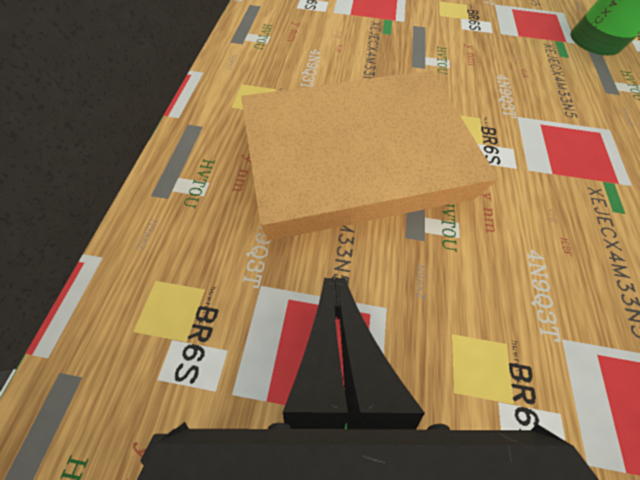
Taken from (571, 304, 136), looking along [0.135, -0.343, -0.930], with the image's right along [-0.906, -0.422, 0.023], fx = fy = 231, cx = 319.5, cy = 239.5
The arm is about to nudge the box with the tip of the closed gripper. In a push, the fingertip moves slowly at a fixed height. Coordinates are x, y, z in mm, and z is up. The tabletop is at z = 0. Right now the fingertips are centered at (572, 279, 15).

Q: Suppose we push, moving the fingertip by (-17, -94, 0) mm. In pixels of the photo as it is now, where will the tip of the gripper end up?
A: (415, 165)

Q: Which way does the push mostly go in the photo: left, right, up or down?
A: up

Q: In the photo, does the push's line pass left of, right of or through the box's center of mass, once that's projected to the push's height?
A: Right of it

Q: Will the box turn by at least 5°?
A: Yes.

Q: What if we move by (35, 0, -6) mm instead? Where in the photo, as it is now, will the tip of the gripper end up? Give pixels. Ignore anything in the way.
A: (277, 258)

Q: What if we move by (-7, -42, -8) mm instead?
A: (370, 228)
